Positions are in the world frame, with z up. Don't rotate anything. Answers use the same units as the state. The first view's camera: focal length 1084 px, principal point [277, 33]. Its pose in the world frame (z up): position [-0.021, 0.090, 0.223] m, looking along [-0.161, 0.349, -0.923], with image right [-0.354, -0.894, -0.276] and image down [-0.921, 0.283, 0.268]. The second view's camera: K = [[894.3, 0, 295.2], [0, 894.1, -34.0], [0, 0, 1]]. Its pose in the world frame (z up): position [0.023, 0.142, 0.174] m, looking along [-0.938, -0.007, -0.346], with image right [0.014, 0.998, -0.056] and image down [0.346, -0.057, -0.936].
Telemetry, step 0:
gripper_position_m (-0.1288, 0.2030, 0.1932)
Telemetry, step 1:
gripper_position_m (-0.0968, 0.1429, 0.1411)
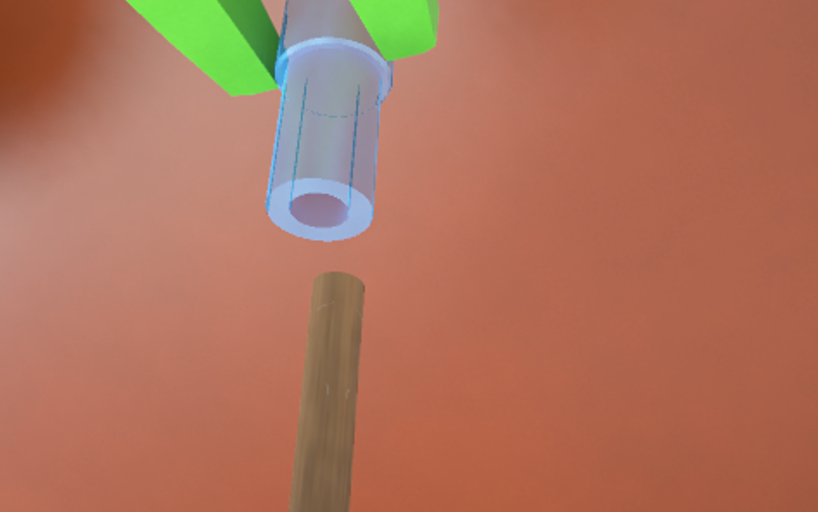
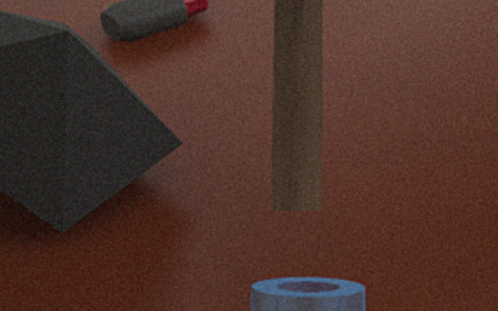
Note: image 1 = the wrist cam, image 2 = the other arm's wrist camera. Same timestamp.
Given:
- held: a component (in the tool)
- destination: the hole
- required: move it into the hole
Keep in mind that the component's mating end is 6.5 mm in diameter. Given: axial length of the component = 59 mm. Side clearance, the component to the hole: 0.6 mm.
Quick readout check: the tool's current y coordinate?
0.1429 m
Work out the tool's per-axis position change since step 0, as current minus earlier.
(0.0320, -0.0601, -0.0521)
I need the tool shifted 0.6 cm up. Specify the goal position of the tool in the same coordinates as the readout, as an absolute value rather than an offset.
(-0.0968, 0.1429, 0.1471)
